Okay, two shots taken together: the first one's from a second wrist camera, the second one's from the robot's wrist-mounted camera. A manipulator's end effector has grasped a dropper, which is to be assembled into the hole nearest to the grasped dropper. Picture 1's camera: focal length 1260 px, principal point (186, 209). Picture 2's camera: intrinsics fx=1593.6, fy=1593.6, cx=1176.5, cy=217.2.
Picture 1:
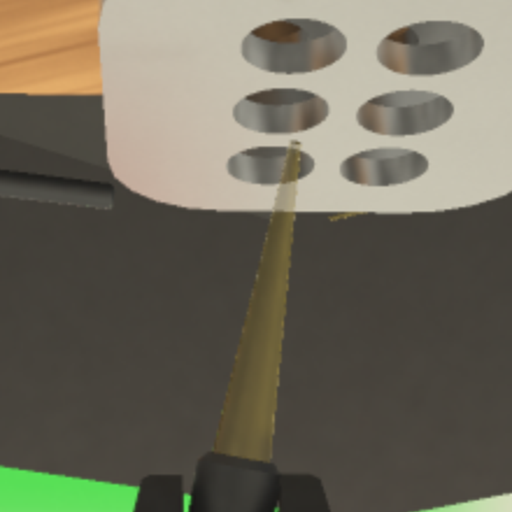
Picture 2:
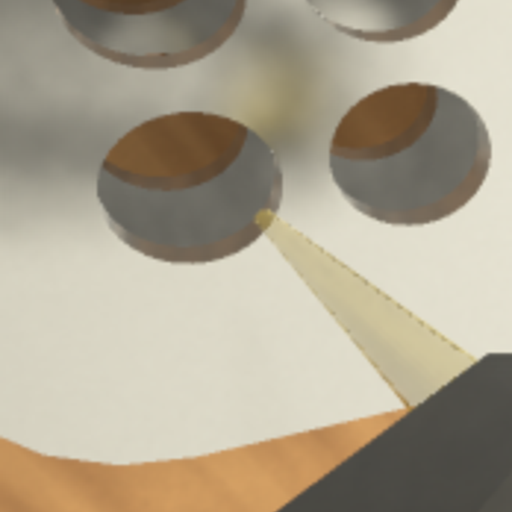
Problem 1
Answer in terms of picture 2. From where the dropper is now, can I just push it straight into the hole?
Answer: No. Tilt the dropper's back end 11.5° to the left and 12.5° nearer to the camera, pivoting on its tip. Shift the dropper 3.3 mm to the left. Then guide it straight in.

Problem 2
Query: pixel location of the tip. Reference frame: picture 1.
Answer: (295, 142)

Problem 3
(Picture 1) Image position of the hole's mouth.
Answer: (293, 47)

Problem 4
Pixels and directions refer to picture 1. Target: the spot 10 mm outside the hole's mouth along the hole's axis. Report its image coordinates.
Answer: (296, 130)

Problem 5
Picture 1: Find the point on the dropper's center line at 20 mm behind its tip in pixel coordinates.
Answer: (263, 327)

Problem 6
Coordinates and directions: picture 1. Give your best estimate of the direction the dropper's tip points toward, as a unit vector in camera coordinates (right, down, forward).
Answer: [0.18, -0.97, 0.18]

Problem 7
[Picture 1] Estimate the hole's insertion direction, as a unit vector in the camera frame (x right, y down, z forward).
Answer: [0.00, -0.91, 0.40]

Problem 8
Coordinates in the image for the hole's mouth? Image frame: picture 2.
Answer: (192, 188)

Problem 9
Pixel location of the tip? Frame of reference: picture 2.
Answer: (264, 217)

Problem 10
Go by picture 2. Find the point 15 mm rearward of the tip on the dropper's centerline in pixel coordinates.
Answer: (367, 314)

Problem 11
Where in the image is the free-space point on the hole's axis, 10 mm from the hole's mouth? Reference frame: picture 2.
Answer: (209, 231)

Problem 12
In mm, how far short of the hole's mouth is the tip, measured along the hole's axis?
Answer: 9.8 mm

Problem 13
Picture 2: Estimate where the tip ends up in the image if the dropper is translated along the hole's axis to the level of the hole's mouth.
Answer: (244, 177)

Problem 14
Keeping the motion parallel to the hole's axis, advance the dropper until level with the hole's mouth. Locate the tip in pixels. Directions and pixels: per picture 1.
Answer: (292, 63)

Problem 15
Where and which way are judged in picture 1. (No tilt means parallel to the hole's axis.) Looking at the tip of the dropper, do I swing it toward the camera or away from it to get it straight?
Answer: Away

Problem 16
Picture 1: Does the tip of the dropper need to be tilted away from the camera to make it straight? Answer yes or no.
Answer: yes
